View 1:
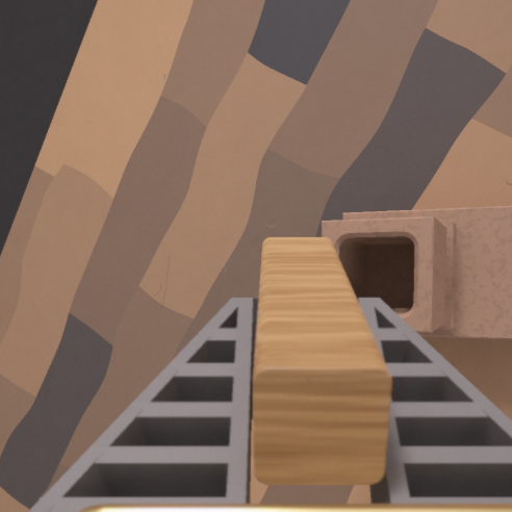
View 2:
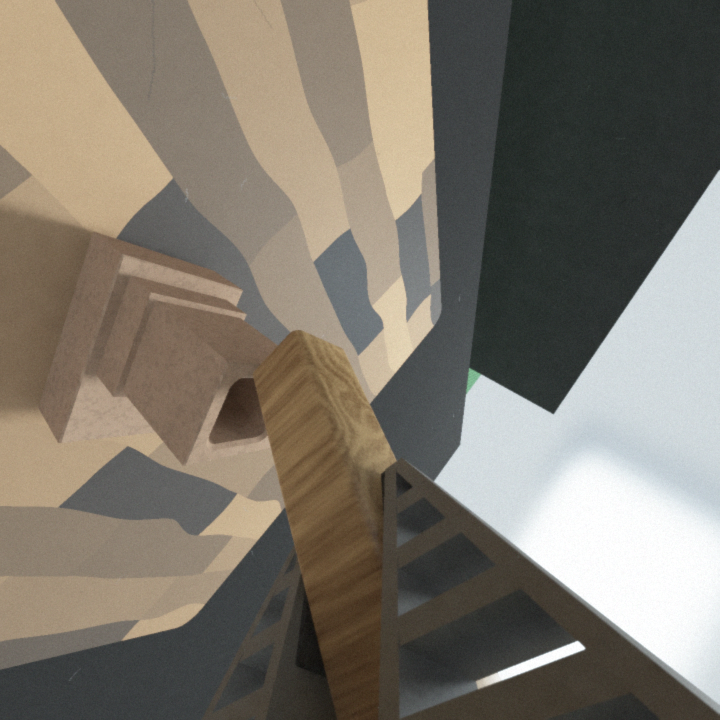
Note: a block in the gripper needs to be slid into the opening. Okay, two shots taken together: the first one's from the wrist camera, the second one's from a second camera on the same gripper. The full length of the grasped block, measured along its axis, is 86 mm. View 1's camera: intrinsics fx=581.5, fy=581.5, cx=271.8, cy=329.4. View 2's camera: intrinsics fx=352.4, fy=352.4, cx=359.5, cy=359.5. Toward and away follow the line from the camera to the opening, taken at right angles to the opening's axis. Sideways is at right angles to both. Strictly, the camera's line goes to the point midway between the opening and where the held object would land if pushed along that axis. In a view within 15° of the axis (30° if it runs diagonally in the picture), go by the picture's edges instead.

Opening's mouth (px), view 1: (374, 275)
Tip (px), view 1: (297, 271)
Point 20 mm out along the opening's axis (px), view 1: (358, 274)
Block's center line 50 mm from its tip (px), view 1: (307, 336)
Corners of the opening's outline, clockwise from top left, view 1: (338, 237), (414, 235), (412, 314), (337, 312)
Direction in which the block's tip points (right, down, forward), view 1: [0.00, -0.36, 0.93]
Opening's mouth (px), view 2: (252, 412)
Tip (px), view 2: (300, 362)
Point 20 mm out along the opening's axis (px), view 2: (297, 453)
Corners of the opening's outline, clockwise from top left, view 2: (236, 380), (292, 381), (265, 438), (207, 448)
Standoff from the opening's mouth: 7.1 mm
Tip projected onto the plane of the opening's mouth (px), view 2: (283, 350)
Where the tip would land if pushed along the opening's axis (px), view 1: (305, 271)
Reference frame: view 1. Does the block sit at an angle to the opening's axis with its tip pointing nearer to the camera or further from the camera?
Further
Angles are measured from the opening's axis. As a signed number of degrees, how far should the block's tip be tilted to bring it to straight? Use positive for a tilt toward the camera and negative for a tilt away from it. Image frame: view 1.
+22°
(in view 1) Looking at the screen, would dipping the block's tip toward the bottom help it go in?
Yes
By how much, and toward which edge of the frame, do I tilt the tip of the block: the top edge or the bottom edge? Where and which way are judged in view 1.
15° toward the bottom edge
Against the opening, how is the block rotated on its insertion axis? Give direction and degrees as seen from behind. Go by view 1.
Clockwise 3°
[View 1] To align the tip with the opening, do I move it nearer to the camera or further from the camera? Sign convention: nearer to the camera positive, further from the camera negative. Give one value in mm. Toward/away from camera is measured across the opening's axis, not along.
20.6
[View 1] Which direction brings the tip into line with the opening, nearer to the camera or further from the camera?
Nearer
